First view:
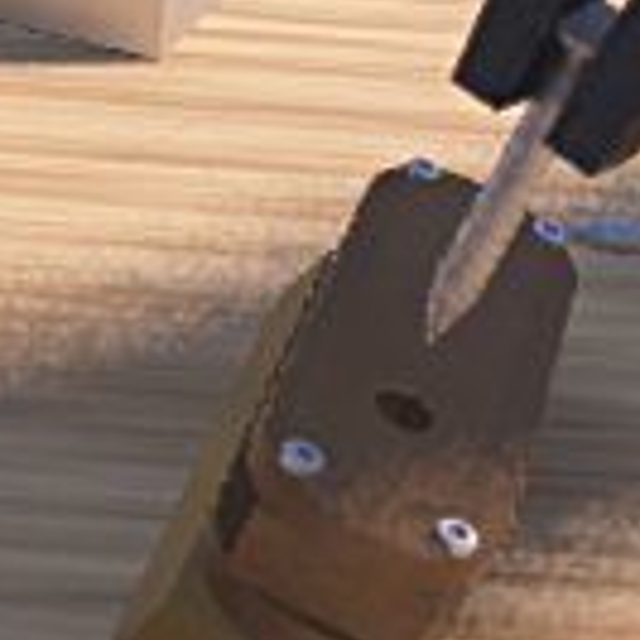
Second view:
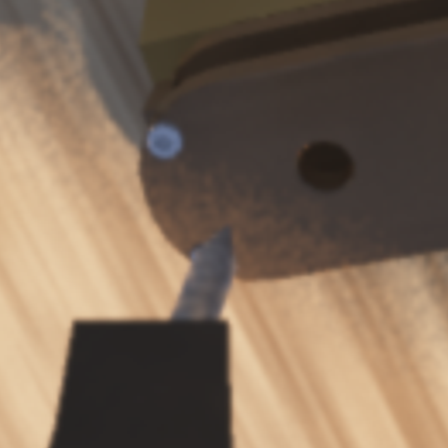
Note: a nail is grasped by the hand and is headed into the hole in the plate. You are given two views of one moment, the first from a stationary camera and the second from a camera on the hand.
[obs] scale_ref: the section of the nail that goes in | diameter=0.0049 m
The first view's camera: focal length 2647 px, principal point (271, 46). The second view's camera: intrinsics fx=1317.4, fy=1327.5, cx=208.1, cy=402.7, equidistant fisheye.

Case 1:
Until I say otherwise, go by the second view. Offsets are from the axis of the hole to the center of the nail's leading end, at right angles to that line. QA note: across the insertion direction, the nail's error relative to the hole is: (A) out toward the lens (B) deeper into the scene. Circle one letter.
B
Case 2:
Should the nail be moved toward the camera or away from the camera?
toward the camera
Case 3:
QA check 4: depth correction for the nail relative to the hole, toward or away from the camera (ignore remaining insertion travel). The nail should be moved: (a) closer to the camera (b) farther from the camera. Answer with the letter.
a
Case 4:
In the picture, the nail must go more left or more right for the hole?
More right
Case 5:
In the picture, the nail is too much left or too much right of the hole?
Too much left
